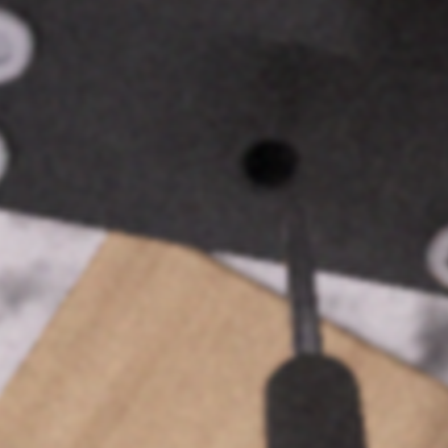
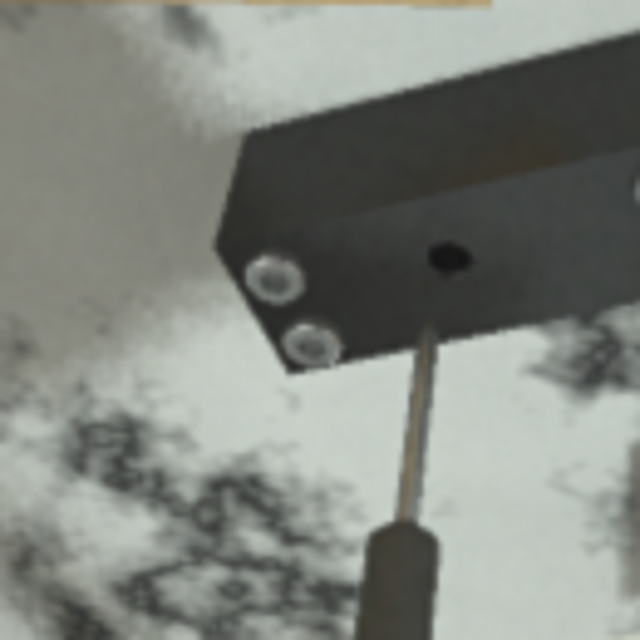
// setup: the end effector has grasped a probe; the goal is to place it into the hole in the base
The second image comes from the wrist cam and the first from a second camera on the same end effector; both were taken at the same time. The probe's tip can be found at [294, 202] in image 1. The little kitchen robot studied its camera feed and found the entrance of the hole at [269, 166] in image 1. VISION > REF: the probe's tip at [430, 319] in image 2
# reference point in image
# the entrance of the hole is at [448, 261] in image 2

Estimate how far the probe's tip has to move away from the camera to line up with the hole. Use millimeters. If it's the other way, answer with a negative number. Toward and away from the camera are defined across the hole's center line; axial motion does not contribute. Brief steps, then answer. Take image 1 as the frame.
Image 1: tip at [294, 202], hole at [269, 166]
Image 2: tip at [430, 319], hole at [448, 261]
Let g be the gap along the axis, d the offset away from image 1's camera, and s the offset to the right in image 1
s ≈ 1.9 mm
In image 1 it looks 3.1 mm out along the axis: 0.44 g + 0.9 d - 0.01 s = 3.1
In image 2 it looks 6.2 mm out along the axis: 0.67 g - 0.55 d + 0.49 s = 6.2
Solving: g = 7.6 mm, d = -0.3 mm
Answer: 0.3
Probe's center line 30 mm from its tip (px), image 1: [312, 398]
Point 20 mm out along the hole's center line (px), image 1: [275, 281]
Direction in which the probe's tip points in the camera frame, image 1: [-0.09, -0.27, 0.96]
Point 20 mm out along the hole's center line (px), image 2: [433, 397]
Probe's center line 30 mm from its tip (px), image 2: [403, 548]
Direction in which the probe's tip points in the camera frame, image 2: [0.09, -0.63, 0.77]
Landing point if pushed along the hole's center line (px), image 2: [436, 270]
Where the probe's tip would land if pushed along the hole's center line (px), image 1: [291, 162]
